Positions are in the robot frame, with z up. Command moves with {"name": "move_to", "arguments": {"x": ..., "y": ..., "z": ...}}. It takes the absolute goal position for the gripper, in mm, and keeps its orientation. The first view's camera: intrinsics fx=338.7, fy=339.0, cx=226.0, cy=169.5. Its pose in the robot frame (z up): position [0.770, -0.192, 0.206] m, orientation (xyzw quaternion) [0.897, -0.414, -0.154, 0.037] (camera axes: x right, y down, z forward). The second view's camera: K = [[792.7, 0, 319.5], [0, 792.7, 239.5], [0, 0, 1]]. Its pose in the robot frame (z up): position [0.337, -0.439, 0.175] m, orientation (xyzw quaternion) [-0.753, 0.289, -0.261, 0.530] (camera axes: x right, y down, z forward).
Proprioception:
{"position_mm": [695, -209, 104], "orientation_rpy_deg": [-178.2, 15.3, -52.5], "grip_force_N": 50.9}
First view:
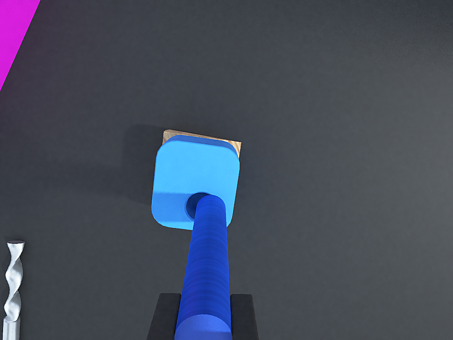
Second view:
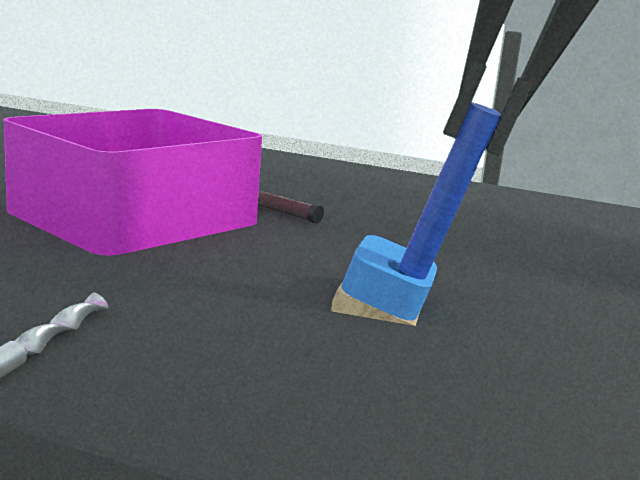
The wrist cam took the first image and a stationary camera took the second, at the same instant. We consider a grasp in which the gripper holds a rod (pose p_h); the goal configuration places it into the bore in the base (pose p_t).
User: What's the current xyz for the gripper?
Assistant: [695, -209, 104]
